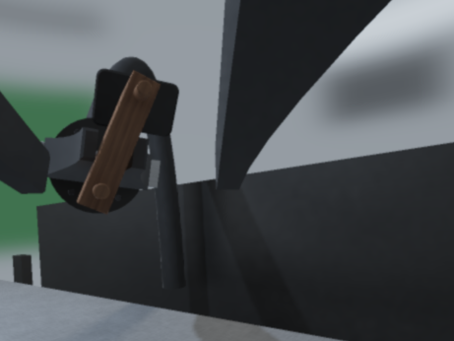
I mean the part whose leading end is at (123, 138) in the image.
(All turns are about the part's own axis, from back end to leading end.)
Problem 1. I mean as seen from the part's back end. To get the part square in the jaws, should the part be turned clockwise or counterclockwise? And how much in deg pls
clockwise, 16°
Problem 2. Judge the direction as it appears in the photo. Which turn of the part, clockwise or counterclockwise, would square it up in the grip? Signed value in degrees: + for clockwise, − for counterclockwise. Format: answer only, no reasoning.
-16
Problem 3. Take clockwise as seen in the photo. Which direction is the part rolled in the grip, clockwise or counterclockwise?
clockwise
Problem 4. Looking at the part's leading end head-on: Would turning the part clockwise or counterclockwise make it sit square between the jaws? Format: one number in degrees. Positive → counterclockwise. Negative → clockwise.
16
